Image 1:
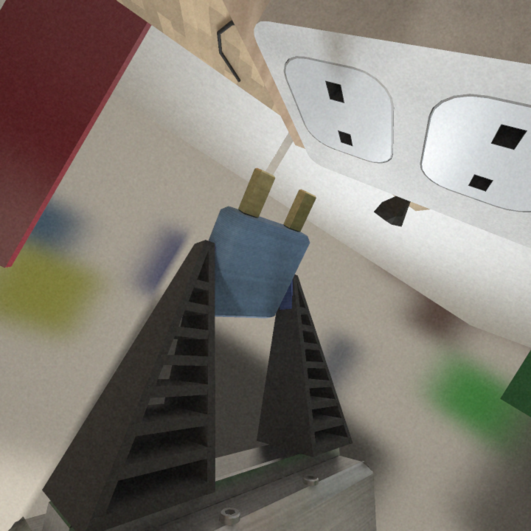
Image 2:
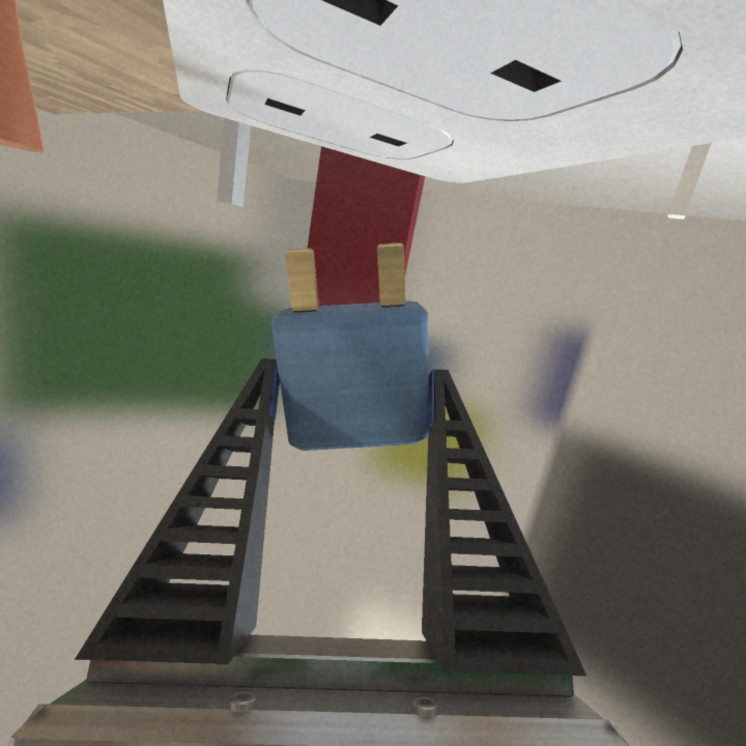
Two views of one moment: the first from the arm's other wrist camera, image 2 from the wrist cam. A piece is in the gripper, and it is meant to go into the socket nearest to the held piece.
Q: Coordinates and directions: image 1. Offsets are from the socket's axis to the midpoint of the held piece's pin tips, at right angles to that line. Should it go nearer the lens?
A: Yes
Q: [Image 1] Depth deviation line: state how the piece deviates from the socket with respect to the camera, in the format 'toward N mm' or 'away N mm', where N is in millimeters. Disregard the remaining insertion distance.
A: away 11 mm
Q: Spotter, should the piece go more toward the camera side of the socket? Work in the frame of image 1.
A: Yes
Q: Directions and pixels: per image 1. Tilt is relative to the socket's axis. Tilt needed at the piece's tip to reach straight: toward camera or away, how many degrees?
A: Away, 12.8°
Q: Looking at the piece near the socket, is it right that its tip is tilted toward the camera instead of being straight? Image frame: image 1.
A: Yes
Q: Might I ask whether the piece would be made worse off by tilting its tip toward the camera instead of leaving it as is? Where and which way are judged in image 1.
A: Yes
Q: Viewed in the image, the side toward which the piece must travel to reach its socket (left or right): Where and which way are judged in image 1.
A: Right
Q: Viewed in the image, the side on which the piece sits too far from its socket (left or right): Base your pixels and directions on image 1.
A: Left
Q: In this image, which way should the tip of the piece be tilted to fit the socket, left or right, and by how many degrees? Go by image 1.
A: Right, 7.1 degrees
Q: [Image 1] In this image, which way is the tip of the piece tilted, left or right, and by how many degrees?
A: Left, 7.1 degrees
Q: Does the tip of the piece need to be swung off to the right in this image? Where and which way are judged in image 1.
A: Yes.
